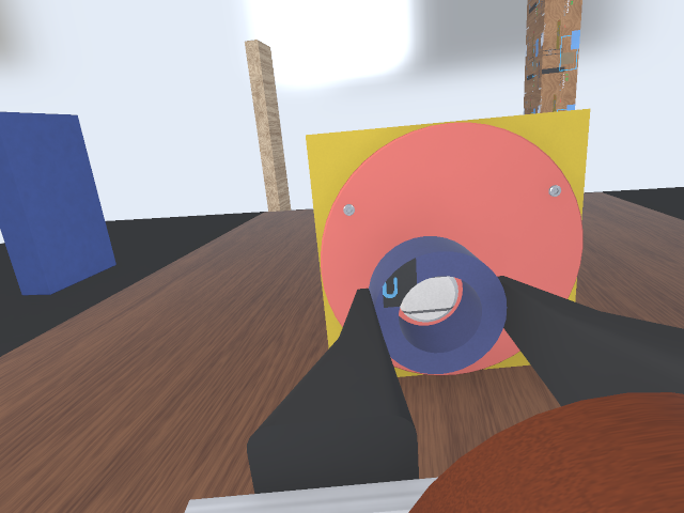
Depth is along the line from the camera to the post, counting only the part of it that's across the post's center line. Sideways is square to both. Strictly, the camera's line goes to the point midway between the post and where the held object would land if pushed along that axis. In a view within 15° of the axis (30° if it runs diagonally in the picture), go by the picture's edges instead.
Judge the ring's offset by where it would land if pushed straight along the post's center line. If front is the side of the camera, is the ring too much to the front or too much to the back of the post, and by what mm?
Too much to the front, 2.9 mm.

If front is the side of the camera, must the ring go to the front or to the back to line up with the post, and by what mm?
To the back, 2.9 mm.
